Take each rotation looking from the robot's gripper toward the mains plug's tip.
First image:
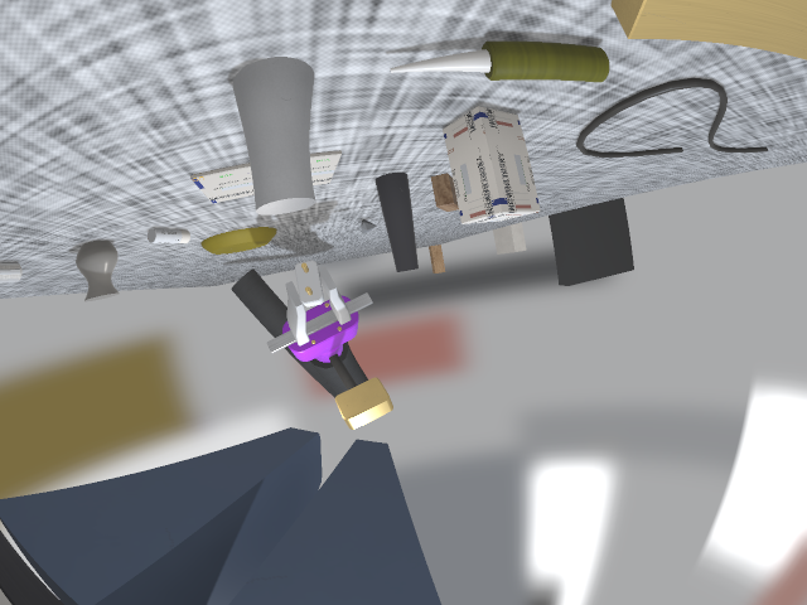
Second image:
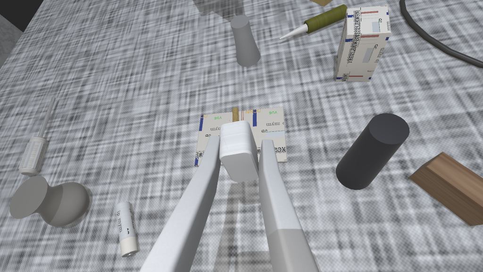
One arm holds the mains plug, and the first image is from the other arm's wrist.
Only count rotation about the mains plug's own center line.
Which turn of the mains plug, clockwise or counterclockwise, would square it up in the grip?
clockwise

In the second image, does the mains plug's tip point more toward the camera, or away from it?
away

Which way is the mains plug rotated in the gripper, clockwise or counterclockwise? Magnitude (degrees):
counterclockwise, 16°
